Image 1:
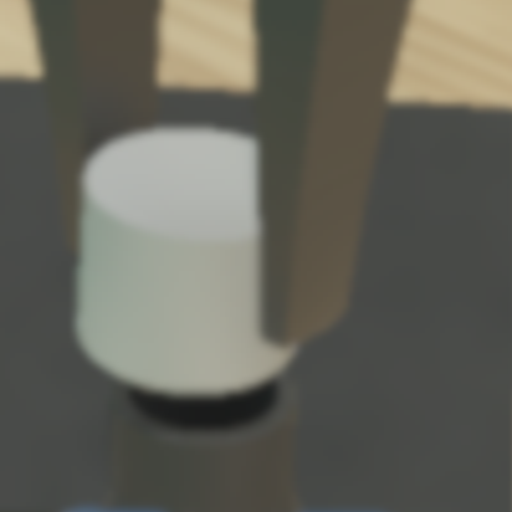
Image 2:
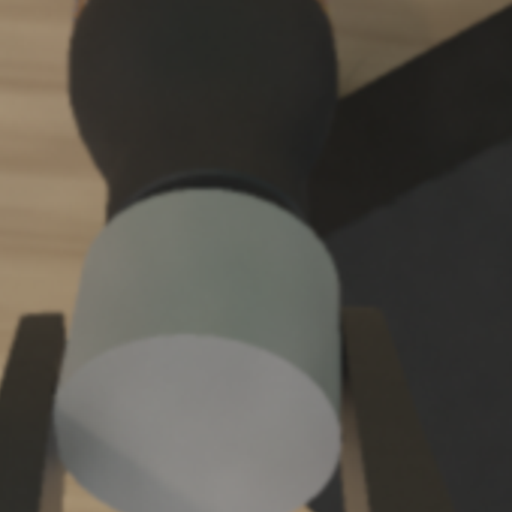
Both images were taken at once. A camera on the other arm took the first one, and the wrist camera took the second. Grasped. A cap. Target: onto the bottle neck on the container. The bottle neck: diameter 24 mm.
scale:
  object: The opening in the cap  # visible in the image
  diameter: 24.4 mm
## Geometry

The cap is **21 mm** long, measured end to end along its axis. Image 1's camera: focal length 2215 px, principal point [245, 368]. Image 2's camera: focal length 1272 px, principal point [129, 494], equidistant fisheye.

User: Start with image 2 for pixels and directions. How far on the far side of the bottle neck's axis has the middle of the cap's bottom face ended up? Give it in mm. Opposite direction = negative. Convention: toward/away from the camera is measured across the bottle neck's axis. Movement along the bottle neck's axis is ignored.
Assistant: -3

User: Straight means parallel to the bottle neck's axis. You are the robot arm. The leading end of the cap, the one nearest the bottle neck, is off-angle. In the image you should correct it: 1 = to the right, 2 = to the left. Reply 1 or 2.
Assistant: 2

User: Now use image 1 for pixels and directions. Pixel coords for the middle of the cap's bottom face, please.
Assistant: [186, 332]

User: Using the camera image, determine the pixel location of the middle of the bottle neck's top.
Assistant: [203, 390]

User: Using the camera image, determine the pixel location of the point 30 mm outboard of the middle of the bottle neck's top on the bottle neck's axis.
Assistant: [206, 180]

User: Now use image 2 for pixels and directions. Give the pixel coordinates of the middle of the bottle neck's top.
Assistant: [208, 257]

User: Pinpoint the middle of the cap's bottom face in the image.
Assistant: [209, 291]

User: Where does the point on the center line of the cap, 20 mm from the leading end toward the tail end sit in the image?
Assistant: [196, 429]

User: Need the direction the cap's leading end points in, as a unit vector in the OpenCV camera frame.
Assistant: [0.11, -0.76, 0.64]

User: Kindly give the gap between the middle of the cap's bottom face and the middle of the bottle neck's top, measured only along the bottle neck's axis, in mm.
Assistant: 10 mm

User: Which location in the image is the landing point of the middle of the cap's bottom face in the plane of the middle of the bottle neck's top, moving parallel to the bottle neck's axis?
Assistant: [208, 233]

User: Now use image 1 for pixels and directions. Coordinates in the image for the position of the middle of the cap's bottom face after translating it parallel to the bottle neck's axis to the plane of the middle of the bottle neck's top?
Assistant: [185, 400]

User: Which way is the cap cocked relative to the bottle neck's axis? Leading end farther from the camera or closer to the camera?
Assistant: Farther

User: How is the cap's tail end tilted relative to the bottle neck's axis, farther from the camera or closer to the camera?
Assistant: Closer
